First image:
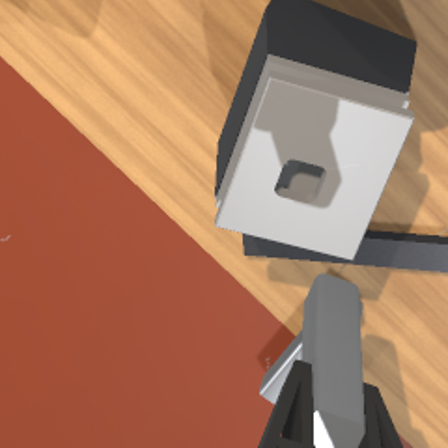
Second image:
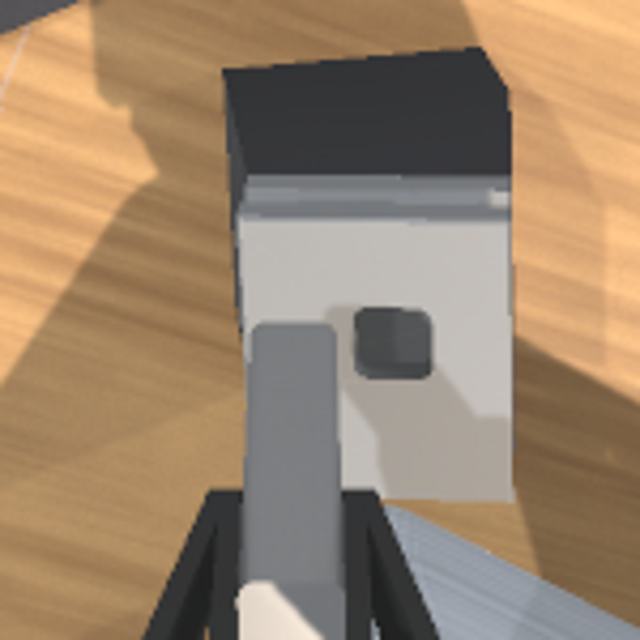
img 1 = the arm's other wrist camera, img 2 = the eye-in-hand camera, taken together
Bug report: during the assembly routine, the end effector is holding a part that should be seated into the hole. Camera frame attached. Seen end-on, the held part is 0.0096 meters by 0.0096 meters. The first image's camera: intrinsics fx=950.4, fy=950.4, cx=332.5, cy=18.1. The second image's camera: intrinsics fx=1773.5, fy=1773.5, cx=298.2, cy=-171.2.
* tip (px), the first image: (331, 297)
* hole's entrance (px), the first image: (300, 181)
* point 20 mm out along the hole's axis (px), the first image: (305, 235)
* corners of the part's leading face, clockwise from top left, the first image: (318, 271), (361, 286), (343, 323), (301, 308)
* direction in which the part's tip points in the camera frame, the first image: [0.00, -0.31, 0.95]
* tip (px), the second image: (293, 359)
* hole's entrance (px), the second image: (392, 344)
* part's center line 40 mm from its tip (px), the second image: (291, 623)
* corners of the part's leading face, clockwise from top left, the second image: (249, 322), (336, 322), (336, 396), (250, 396)
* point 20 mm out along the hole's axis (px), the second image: (382, 438)
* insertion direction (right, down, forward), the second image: [0.11, -0.26, 0.96]
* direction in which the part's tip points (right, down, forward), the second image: [0.00, -0.31, 0.95]
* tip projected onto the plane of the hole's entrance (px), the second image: (313, 260)
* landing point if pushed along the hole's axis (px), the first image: (323, 232)
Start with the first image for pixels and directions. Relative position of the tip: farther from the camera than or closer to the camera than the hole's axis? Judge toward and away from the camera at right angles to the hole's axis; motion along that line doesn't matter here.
farther
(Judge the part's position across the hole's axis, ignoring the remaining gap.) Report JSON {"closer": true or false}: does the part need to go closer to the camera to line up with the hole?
{"closer": true}
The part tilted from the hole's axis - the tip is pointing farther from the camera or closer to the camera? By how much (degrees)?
farther, 5 degrees
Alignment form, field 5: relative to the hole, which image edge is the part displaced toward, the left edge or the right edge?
Right edge
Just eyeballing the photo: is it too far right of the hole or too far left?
It's too far right.
